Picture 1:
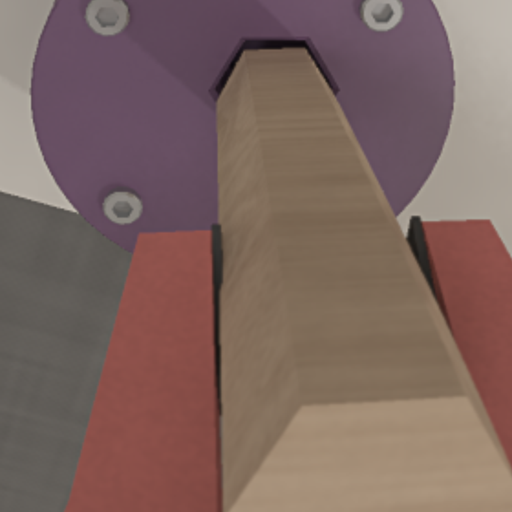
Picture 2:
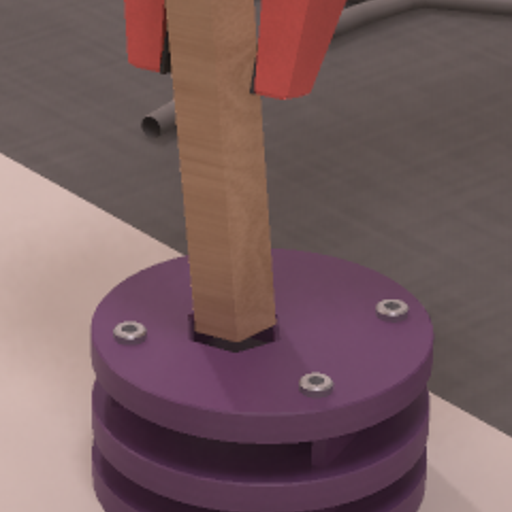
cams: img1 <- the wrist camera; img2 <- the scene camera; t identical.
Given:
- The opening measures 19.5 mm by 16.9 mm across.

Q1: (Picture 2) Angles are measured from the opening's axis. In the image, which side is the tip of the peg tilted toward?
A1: Right
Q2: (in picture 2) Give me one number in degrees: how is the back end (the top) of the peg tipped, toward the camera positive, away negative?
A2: +10°
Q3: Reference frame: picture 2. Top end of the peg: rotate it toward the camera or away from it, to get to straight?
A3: Away
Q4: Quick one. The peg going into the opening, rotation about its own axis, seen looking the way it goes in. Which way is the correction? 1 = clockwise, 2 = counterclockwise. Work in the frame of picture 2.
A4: 1
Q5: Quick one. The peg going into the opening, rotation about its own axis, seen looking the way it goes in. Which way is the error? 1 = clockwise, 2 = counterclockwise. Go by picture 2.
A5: 2
